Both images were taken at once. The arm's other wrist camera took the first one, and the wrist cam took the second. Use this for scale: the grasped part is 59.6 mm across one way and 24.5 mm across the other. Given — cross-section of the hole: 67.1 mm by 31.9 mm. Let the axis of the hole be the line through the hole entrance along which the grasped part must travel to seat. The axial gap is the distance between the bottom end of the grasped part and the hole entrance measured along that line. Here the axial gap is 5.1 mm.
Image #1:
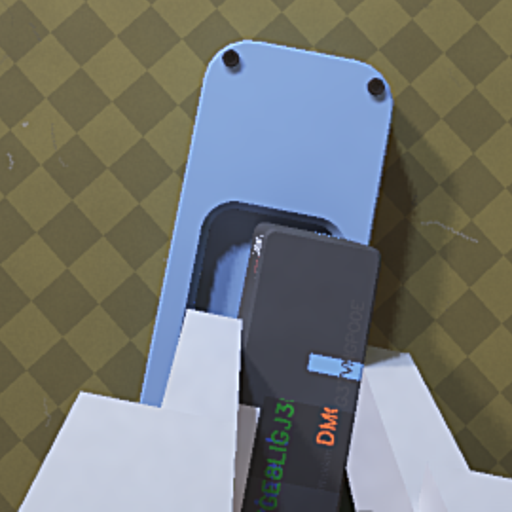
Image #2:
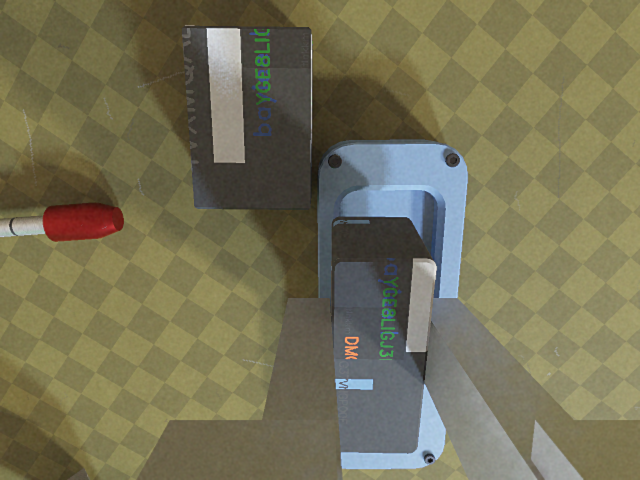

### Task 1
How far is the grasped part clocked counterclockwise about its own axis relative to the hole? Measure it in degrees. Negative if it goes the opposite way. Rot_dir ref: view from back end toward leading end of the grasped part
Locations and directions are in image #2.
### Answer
-0.5
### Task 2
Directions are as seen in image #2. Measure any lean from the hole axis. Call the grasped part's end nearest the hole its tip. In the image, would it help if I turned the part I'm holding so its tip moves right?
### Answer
No
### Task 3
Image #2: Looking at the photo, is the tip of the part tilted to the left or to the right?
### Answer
To the right.
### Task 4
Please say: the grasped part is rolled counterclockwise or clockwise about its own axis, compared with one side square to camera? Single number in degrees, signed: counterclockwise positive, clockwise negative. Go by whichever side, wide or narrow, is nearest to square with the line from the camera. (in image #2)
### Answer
-10.4
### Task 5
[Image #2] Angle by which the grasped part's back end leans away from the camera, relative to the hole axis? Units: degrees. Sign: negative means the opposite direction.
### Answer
+3.9
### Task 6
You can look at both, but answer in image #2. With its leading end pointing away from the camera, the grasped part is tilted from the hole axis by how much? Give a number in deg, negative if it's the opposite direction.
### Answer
-3.9
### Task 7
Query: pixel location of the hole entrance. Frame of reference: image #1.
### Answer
(252,356)
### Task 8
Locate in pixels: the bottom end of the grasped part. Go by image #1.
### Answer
(282,358)
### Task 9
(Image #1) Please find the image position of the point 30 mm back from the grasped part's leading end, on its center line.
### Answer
(295,386)
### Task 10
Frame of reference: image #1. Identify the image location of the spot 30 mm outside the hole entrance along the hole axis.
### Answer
(254,395)
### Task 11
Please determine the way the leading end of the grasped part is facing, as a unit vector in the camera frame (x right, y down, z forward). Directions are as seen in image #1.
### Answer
[-0.06, 0.16, 0.99]
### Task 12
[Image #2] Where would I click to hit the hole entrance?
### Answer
(386,289)
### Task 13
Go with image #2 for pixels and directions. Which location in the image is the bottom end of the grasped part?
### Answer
(368,302)
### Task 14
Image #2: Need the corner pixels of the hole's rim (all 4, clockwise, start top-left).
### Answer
(339,191), (440,190), (427,376), (338,376)
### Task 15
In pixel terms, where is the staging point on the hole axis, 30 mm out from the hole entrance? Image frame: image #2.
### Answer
(403,333)
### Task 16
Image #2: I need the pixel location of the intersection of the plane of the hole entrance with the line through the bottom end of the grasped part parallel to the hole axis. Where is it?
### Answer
(366,296)
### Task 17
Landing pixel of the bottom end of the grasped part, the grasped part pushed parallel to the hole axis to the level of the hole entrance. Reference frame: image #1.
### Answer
(281,352)
